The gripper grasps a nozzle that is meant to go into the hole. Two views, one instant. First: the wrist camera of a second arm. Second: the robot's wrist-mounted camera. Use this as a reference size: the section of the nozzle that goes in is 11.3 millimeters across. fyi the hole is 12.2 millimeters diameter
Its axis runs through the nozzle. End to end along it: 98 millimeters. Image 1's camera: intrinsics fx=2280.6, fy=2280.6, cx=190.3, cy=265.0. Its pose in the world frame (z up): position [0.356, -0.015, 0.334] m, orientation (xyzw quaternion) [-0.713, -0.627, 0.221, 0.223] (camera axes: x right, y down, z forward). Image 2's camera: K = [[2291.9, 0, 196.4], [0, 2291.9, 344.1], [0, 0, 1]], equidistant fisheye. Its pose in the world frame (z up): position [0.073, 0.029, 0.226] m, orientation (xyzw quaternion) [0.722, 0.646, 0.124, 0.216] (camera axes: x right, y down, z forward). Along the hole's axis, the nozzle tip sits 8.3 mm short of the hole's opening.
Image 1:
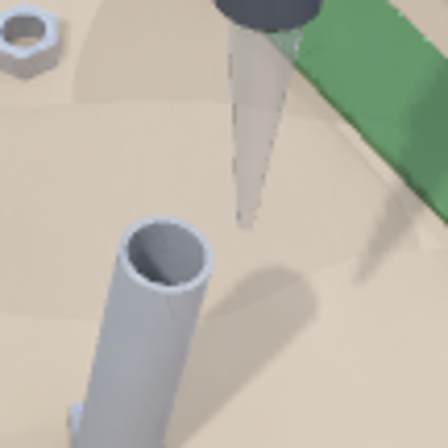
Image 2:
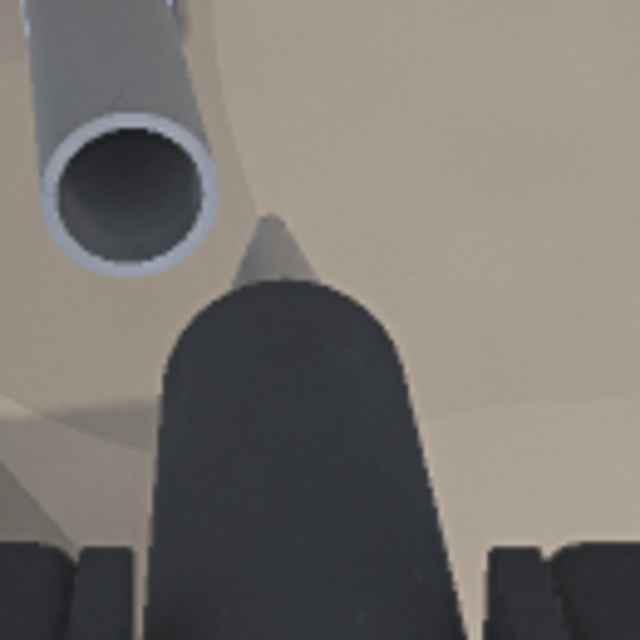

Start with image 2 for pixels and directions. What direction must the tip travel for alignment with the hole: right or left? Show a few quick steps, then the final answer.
Tip at (270,227), hole at (129,196)
Gap along the axis ≈ 8.3 mm
Pushed straight in, it lands at (258,187)
Its miss has a component of 126.9 px right
Scale that way ≈ 12.12 px/mm
Offset = 126.9 / 12.12 = 10.5 mm
Answer: left
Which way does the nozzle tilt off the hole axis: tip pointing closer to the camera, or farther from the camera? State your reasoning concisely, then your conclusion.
If it were straight, the nozzle would be seen about 25° from end-on
It's seen about 14° from end-on
Its rear end leans 25 - 14 = 11° closer to the camera, so its tip points farther from the camera
Answer: farther
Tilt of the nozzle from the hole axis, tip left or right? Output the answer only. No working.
right
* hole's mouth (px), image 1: (166,253)
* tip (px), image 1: (244,226)
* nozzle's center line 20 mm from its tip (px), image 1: (255,122)
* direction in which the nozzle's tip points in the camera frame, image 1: [-0.06, 0.74, 0.68]
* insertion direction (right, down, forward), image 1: [-0.16, 0.61, 0.78]
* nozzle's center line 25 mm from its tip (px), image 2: (277,317)
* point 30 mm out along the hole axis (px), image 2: (159,362)
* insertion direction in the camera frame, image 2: [-0.09, -0.45, 0.89]
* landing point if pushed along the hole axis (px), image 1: (235,259)
